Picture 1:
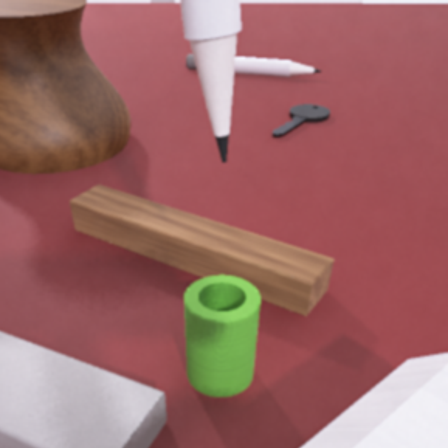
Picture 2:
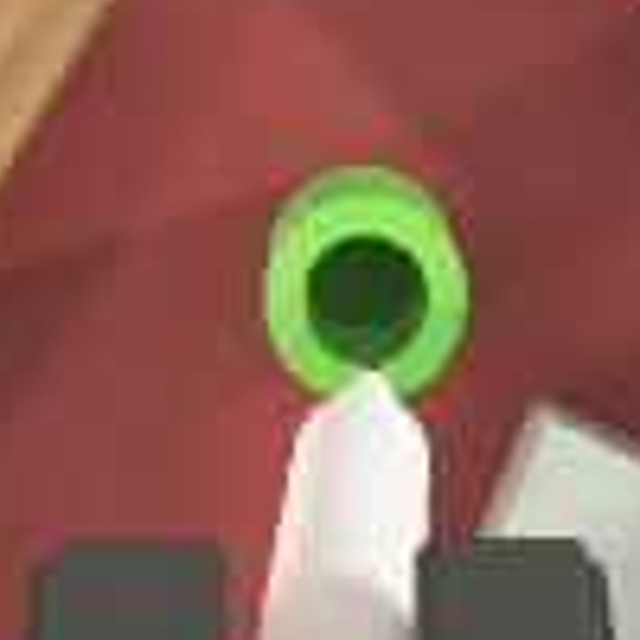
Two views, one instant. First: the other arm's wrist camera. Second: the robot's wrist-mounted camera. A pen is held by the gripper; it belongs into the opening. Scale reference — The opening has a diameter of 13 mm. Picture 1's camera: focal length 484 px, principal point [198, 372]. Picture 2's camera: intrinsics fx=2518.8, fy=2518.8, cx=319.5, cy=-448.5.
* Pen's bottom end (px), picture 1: [224, 162]
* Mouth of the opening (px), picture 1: [222, 296]
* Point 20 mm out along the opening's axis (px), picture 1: [224, 228]
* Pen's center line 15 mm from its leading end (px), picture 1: [217, 83]
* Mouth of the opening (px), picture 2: [365, 299]
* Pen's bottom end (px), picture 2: [372, 368]
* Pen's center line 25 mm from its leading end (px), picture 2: [360, 467]
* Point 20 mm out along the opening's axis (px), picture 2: [369, 333]
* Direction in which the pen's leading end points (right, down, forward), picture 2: [0.06, 0.02, 1.00]
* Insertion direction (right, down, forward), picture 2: [0.00, 0.14, 0.99]
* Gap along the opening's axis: 35.7 mm
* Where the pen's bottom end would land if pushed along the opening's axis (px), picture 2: [365, 303]
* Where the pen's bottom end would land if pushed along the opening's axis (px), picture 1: [220, 296]

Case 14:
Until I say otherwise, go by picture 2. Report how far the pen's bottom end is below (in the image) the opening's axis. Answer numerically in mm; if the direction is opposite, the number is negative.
0.4

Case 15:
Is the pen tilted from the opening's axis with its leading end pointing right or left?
Right

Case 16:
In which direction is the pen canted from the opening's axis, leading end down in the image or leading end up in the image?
Up

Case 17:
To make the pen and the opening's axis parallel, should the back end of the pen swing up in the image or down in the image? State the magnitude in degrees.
7° up
